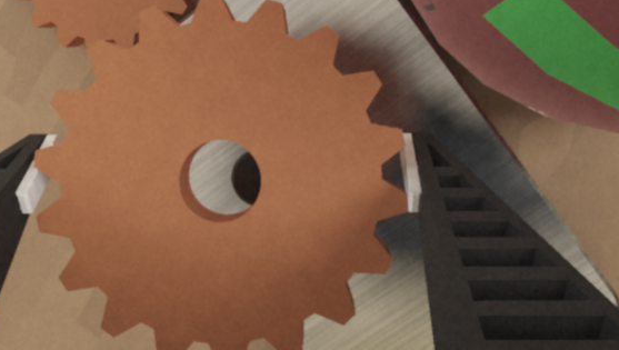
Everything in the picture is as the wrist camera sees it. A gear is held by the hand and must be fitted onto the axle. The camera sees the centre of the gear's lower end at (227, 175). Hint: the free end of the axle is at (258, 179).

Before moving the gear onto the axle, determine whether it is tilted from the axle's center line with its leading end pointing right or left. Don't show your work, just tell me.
left
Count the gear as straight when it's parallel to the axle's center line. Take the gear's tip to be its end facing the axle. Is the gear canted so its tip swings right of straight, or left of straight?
Left
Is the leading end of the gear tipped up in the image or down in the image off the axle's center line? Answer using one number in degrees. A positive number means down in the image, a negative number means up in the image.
+5.3
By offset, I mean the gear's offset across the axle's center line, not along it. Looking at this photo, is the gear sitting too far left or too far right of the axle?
It's sitting too far left.
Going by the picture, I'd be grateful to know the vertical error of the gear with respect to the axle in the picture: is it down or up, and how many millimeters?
Up, 1 mm
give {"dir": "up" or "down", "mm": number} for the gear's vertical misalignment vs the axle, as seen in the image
{"dir": "up", "mm": 1}
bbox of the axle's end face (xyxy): [233, 153, 283, 204]
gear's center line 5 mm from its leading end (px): (223, 178)
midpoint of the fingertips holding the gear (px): (229, 143)
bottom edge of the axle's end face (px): (258, 204)
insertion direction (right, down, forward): [0.16, -0.07, 0.98]
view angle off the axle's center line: 17.9 deg
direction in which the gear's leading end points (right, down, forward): [0.02, 0.02, 1.00]
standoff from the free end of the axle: 5 mm
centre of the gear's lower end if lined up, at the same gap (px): (251, 185)
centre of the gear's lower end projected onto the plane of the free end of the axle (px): (235, 169)
